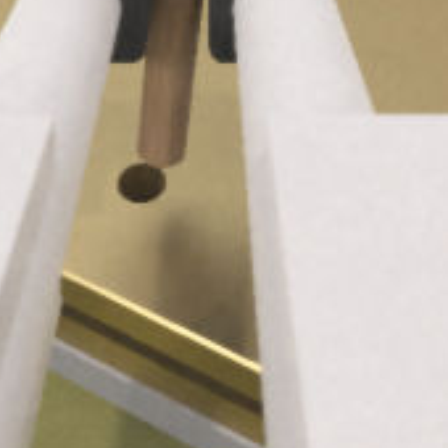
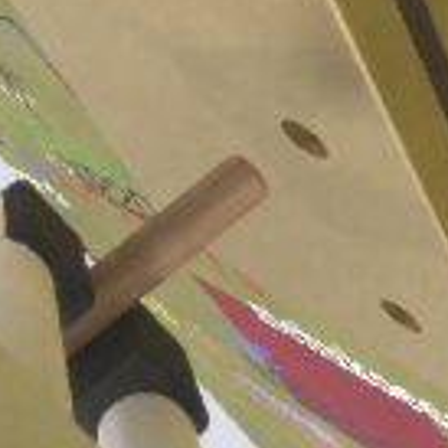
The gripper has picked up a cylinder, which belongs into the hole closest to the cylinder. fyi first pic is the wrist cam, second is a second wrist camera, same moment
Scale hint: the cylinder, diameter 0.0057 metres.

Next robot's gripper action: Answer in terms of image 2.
Swing the cylinder's tail end 10° right and 6° closer to the camera, pivoting on its leading end. Shift the cylinder 1.8 mm right and 3.1 mm farther from the camera. Then push it straight in.
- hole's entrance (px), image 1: [141, 182]
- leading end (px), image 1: [160, 155]
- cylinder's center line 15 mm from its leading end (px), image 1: [171, 49]
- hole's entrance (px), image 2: [304, 139]
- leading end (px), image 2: [253, 172]
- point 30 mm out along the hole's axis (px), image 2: [125, 351]
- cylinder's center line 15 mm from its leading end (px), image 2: [142, 261]
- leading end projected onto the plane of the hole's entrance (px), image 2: [297, 120]
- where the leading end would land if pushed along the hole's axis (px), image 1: [164, 197]
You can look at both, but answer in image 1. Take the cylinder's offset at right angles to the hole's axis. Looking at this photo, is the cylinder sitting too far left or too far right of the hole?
It's sitting too far right.
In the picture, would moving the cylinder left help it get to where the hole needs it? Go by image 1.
Yes
